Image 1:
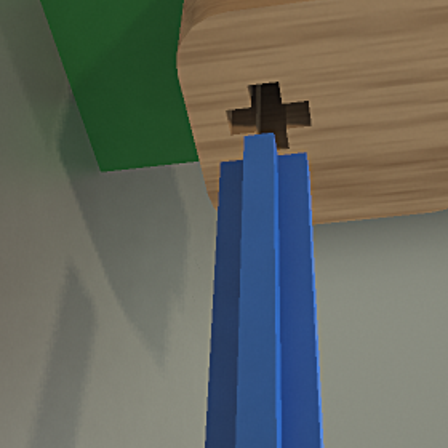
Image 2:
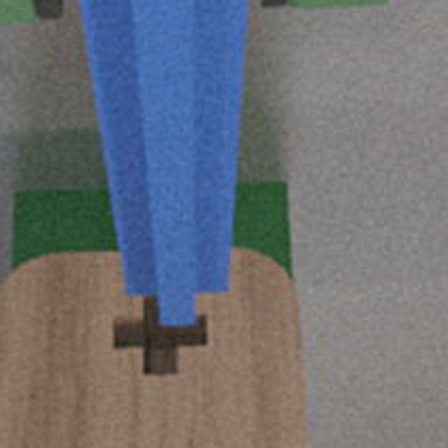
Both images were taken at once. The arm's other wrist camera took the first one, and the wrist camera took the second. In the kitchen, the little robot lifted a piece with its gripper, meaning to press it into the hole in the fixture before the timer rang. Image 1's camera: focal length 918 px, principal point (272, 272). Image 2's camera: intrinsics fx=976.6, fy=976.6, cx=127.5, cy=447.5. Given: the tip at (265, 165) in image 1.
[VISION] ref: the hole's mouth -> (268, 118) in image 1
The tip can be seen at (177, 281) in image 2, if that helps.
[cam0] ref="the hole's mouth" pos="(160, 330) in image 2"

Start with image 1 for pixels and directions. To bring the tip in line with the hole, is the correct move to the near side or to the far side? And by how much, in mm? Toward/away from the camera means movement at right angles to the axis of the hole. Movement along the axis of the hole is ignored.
far side, 2.7 mm
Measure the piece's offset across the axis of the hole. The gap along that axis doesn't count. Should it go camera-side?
No.
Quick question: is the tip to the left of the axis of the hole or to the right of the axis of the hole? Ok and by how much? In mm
left, 0.5 mm
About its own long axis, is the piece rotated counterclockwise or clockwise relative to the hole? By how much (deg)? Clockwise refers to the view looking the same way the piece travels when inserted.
0°
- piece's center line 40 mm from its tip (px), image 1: (265, 378)
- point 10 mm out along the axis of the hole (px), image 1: (268, 156)
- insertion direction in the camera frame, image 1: [0.00, -0.72, 0.70]
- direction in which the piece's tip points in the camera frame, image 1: [0.00, -0.72, 0.70]
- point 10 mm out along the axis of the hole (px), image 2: (157, 301)
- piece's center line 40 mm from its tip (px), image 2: (168, 82)
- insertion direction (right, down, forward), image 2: [0.07, 0.29, 0.96]
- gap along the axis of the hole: 15.4 mm
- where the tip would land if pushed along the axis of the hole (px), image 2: (179, 329)
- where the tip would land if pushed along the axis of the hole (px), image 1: (265, 104)
